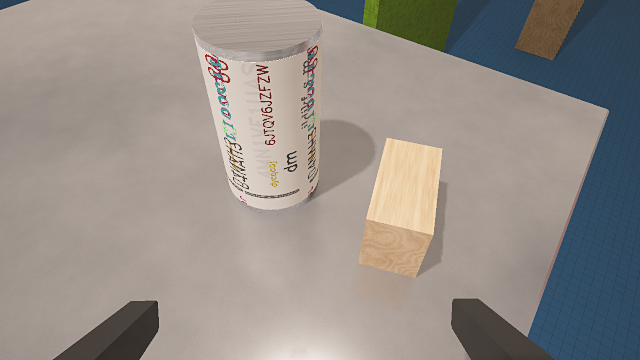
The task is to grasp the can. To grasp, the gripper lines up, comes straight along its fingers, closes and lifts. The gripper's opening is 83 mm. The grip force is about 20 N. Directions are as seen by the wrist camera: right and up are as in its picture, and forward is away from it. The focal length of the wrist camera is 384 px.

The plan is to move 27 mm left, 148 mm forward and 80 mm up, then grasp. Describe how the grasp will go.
It's held firmly, and lifts cleanly.
